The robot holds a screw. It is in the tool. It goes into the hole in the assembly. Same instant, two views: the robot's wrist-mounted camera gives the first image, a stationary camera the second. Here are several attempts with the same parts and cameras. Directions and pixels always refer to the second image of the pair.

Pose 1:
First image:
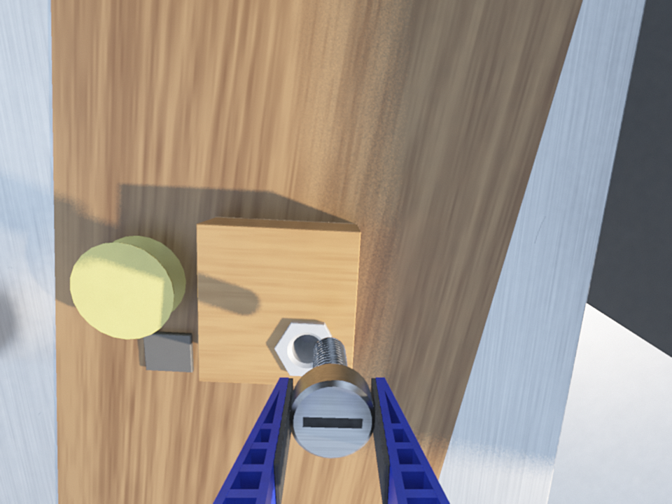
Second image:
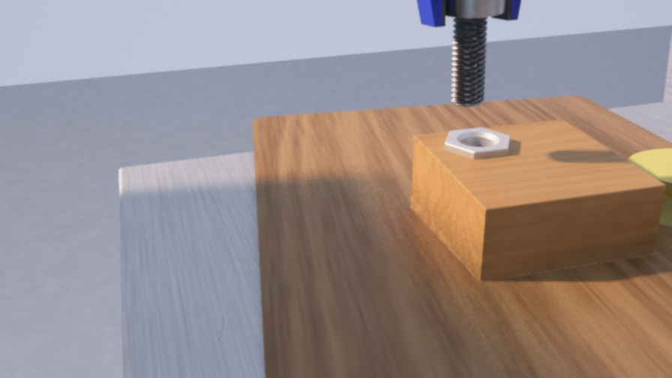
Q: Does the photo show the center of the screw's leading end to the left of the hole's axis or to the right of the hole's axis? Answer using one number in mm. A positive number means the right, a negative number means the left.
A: -6
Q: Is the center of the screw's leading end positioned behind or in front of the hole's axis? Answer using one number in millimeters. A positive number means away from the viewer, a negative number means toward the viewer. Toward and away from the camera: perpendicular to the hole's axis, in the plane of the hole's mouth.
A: -16
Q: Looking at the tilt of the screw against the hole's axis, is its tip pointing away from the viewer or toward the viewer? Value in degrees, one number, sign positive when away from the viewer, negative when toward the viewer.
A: 1
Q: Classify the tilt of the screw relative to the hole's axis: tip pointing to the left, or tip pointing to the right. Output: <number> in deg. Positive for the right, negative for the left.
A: 1
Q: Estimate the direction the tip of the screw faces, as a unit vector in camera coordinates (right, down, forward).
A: [0.05, 0.90, 0.44]

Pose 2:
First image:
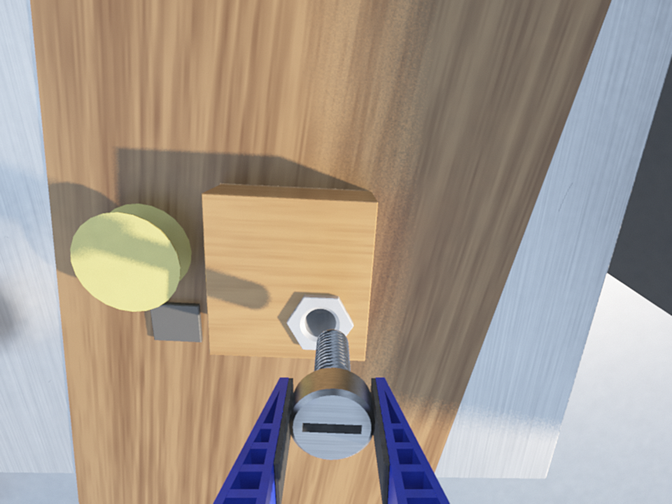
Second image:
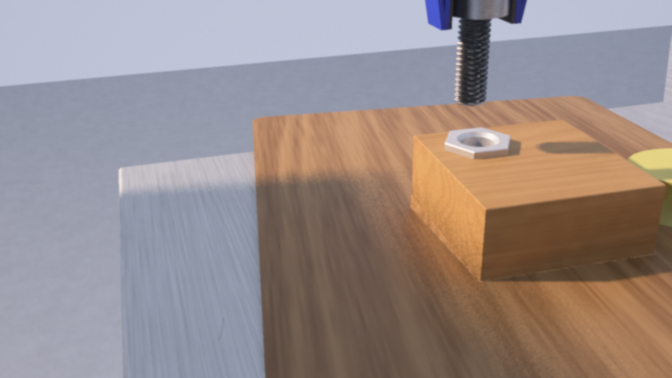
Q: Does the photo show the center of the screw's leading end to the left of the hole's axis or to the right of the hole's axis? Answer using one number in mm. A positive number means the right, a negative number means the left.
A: -5
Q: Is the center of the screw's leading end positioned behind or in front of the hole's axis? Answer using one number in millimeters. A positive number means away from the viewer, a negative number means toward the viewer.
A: -4
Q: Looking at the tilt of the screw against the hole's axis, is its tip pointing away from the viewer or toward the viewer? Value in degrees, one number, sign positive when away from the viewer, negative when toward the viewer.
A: 0
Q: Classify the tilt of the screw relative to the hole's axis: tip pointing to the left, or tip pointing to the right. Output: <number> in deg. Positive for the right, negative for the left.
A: 0
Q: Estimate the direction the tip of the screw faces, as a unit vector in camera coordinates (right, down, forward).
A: [0.02, 0.90, 0.43]

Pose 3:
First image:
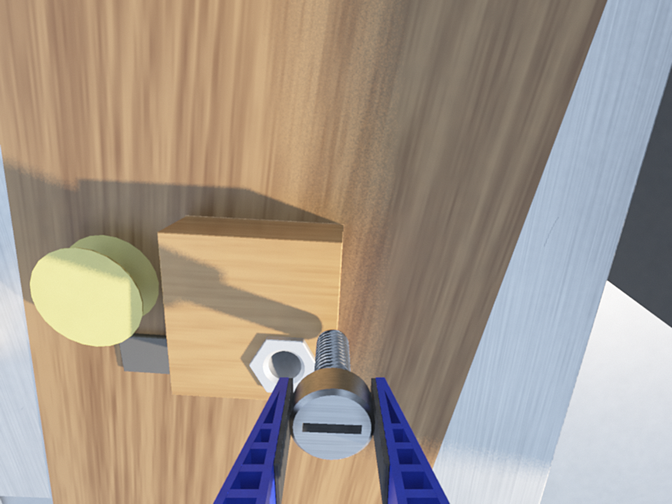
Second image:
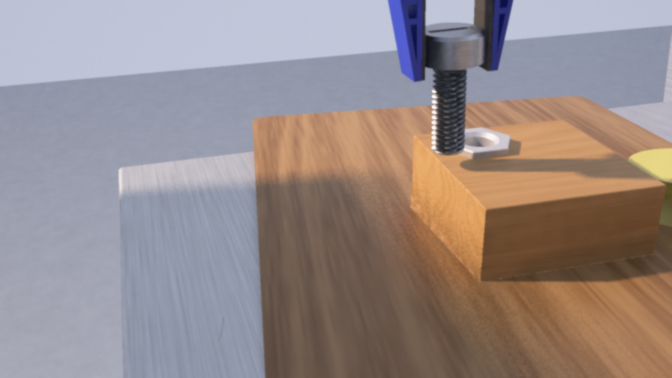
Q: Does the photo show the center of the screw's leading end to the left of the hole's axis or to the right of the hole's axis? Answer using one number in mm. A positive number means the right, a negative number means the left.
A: -14
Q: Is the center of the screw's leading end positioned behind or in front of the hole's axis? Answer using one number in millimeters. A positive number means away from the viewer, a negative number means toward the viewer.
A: -27
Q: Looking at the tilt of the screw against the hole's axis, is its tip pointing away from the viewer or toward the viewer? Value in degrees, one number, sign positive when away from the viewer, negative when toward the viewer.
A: 1
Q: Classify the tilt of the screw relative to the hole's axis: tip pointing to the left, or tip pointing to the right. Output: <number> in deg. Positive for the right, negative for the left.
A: 1
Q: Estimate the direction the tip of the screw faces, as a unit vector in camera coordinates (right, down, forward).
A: [0.05, 0.90, 0.44]

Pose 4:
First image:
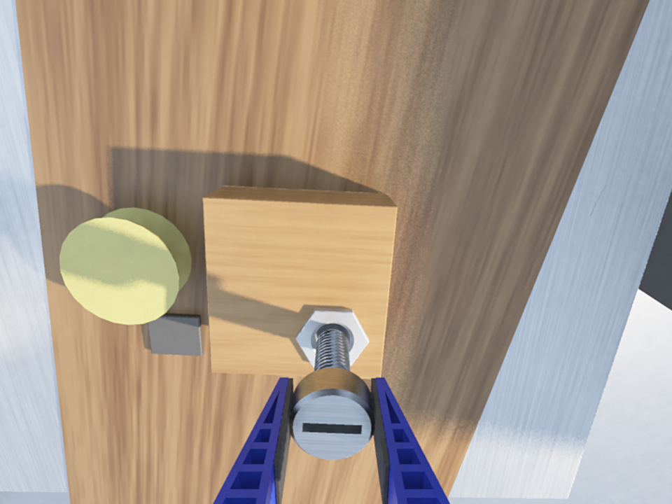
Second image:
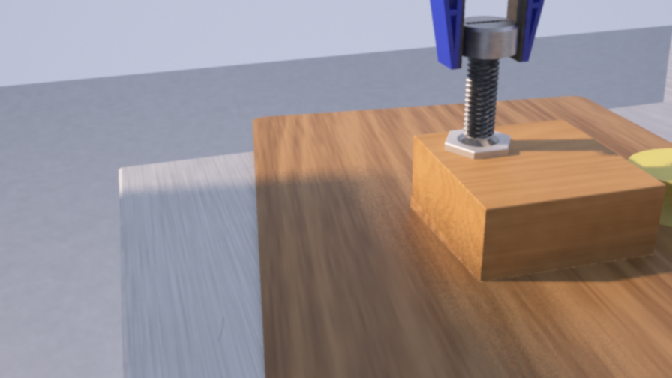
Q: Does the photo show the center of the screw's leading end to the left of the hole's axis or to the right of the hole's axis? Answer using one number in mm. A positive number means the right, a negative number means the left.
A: 0
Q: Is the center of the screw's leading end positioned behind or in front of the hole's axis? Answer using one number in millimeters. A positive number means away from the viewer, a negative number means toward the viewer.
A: 0
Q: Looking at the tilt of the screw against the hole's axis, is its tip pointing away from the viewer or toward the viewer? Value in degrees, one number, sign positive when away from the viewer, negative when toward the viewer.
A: 0
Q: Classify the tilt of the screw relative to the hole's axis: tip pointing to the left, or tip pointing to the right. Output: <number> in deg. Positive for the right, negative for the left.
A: 0
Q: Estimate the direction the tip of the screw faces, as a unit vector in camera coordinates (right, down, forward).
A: [0.02, 0.90, 0.43]

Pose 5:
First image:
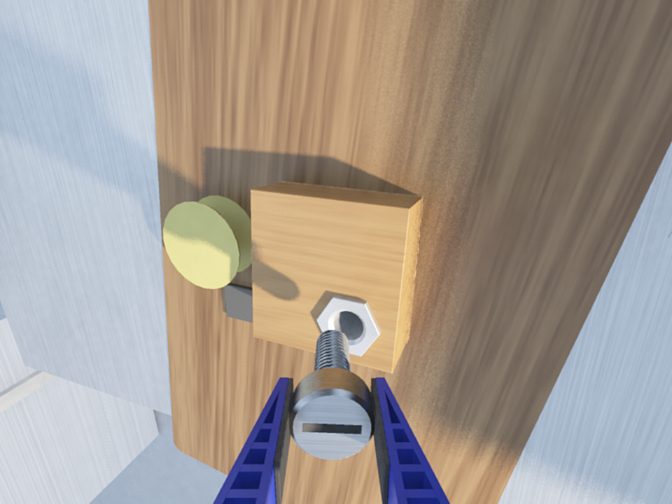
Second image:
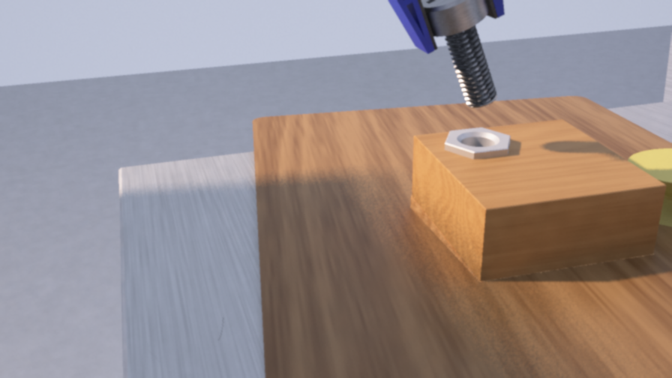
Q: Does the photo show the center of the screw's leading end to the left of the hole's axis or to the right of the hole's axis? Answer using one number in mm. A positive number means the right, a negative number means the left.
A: 1
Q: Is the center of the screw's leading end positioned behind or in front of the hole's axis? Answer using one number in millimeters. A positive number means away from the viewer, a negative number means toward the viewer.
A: -2
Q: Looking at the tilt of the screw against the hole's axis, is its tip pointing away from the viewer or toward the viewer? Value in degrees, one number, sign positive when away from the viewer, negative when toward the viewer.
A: 10
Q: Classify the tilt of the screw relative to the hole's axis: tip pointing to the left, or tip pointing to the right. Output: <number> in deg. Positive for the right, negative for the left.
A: 19
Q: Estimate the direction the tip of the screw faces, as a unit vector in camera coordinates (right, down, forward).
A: [0.37, 0.79, 0.49]
